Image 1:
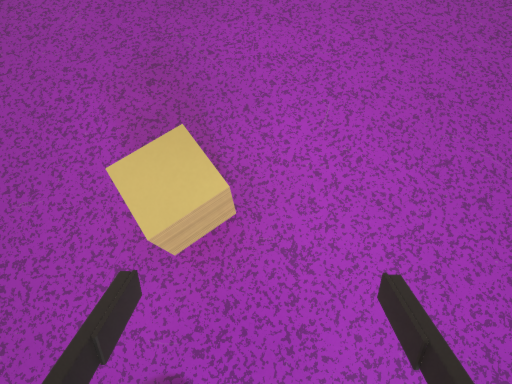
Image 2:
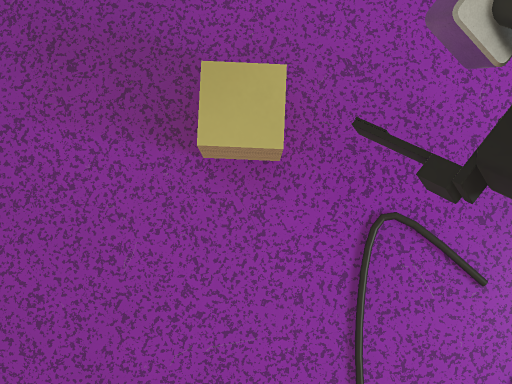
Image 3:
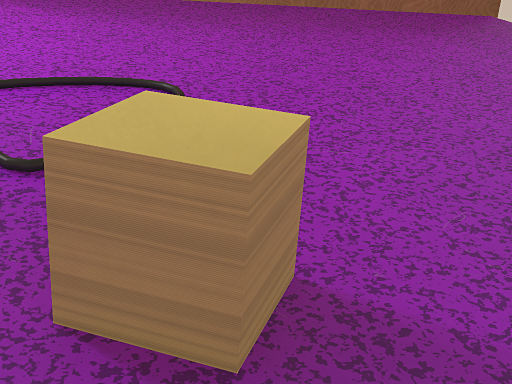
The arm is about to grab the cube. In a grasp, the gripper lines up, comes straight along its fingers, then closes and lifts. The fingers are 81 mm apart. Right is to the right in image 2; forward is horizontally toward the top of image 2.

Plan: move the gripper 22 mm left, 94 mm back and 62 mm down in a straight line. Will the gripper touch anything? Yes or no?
No
